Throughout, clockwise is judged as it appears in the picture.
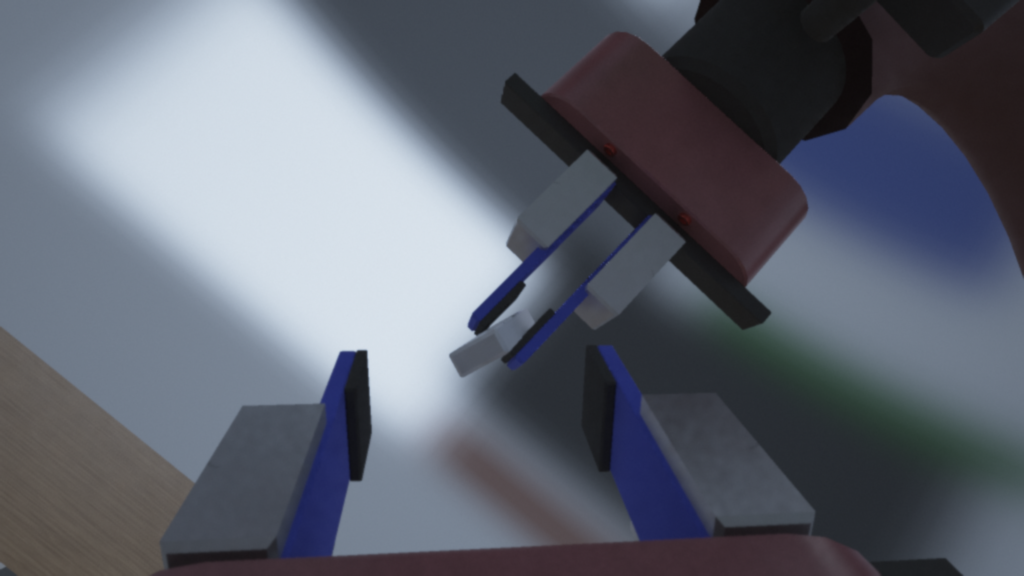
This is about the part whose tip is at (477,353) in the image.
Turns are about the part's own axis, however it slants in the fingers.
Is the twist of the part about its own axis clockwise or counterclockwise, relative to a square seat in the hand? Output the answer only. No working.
clockwise
